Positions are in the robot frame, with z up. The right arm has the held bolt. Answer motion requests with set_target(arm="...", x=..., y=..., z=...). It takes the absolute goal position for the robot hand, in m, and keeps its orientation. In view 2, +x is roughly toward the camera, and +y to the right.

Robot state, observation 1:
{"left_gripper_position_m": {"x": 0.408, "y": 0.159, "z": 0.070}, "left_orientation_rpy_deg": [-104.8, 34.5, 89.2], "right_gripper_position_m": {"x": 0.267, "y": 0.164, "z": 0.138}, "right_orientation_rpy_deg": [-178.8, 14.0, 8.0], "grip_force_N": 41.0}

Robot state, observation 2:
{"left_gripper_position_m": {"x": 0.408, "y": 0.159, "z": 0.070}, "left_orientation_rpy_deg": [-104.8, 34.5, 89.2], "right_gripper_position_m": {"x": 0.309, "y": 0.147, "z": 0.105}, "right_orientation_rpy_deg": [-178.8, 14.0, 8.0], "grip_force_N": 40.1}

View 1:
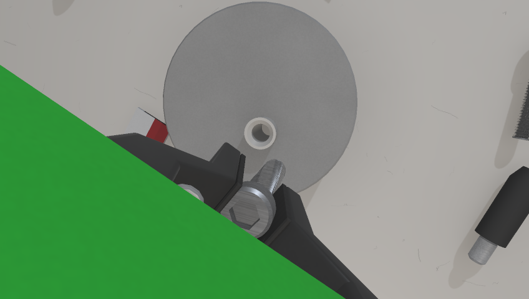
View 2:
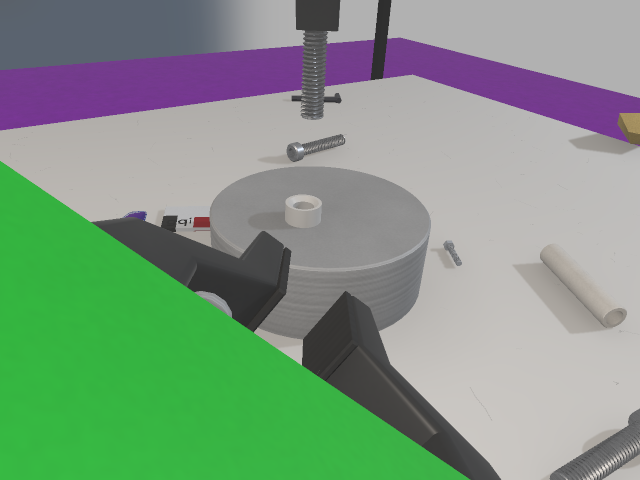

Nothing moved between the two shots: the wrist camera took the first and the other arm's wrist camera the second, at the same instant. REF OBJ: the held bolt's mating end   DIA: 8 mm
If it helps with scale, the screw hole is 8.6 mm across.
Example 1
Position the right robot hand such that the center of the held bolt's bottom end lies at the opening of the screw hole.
set_target(arm="right", x=0.295, y=0.143, z=0.065)
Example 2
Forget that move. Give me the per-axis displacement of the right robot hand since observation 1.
{"x": 0.042, "y": -0.017, "z": -0.033}
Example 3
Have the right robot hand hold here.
set_target(arm="right", x=0.309, y=0.147, z=0.105)
